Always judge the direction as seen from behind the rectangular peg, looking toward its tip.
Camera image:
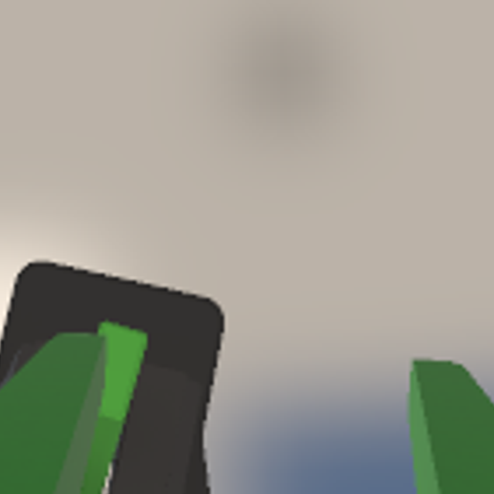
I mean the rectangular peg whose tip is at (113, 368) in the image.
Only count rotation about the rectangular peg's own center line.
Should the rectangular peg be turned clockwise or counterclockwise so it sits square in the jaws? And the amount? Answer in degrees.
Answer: clockwise, 4 degrees
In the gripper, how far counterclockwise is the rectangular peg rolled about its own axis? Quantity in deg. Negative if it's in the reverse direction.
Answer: +4
